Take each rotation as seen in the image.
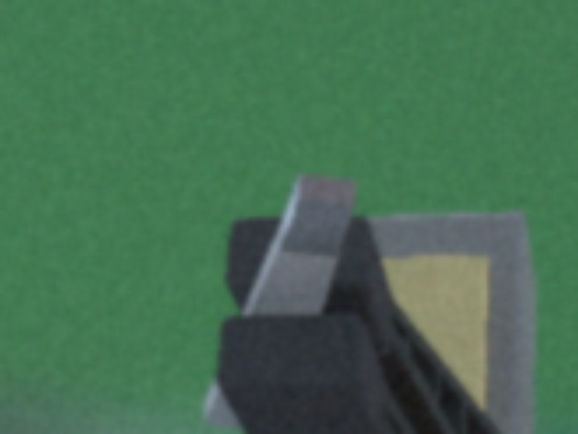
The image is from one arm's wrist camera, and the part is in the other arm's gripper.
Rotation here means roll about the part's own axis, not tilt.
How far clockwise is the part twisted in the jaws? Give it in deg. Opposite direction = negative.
-0.3
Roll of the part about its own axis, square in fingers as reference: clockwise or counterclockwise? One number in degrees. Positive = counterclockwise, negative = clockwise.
0.3
